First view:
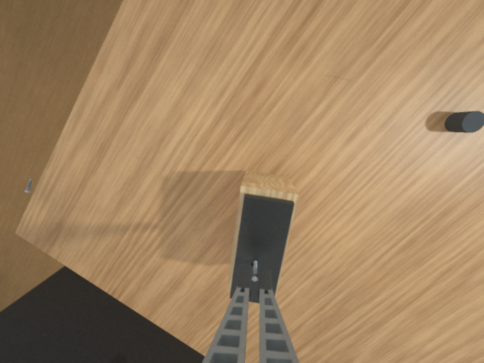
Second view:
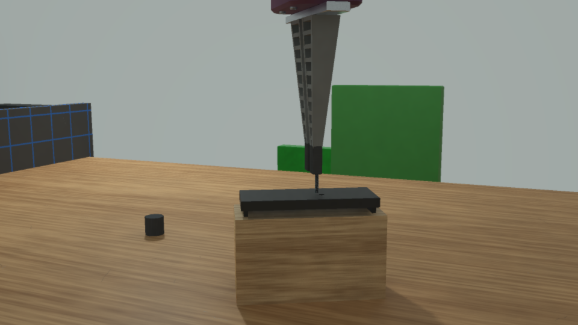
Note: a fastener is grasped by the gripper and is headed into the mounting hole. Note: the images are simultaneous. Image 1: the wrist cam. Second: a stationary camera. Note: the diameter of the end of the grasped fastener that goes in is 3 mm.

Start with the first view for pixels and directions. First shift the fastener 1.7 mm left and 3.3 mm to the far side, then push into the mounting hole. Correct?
Yes. It's already straight, so go ahead.
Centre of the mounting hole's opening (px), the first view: (253, 264)
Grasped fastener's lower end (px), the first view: (255, 262)
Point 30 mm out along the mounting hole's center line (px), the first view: (251, 291)
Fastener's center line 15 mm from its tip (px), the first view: (254, 274)
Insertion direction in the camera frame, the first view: [0.09, -0.26, 0.96]
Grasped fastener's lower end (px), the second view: (316, 192)
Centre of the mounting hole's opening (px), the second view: (321, 194)
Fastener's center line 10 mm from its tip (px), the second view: (316, 179)
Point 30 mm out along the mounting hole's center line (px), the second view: (321, 154)
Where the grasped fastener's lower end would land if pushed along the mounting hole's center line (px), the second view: (316, 194)
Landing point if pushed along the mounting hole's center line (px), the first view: (255, 261)
